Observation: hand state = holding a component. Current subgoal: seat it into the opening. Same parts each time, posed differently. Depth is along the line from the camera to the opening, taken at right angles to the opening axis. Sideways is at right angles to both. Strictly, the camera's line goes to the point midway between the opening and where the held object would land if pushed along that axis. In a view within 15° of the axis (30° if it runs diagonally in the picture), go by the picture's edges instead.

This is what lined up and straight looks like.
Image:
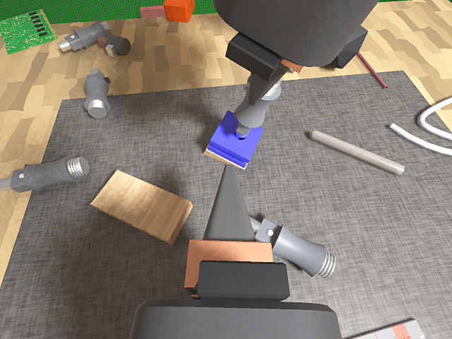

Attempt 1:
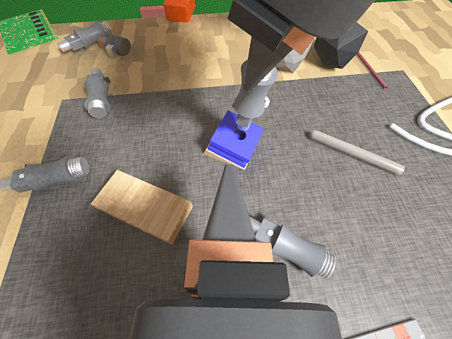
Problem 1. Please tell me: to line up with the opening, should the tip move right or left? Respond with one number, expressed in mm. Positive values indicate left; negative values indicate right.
-1.1
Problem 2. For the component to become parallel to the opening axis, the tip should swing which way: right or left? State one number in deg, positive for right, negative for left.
-6
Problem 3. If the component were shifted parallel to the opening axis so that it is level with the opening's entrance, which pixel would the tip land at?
[239, 133]
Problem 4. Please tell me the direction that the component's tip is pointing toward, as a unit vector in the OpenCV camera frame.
[-0.11, 0.42, 0.90]
